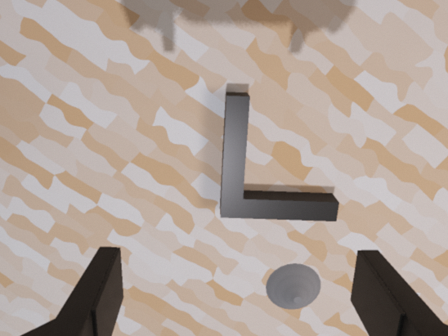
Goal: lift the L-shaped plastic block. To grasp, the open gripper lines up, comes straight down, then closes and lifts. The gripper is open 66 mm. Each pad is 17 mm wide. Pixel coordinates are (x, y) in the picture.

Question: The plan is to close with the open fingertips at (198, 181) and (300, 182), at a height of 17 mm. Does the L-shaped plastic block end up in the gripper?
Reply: No
